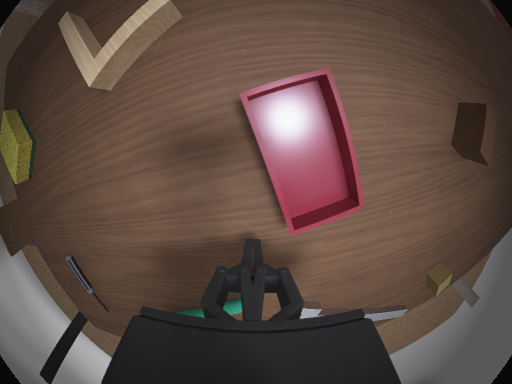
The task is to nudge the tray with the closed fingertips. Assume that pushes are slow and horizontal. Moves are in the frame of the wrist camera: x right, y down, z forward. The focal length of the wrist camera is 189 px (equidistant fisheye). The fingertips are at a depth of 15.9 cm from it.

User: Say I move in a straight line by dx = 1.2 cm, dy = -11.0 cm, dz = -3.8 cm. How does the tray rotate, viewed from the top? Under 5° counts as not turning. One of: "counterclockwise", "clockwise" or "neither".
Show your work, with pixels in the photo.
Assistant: The push goes from [252, 247] to [269, 102].
In the photo, it goes mostly up.
The center of mass is at [306, 152].
The push's line passes left of the center of mass.
Pushing up, left of the center of mass, turns it clockwise.
Answer: clockwise

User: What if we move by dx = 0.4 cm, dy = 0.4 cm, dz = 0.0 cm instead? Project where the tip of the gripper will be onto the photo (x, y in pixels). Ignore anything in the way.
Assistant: [257, 251]

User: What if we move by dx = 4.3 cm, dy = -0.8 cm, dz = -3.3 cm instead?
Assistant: [312, 247]

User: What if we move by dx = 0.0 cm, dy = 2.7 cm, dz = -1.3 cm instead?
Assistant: [252, 280]
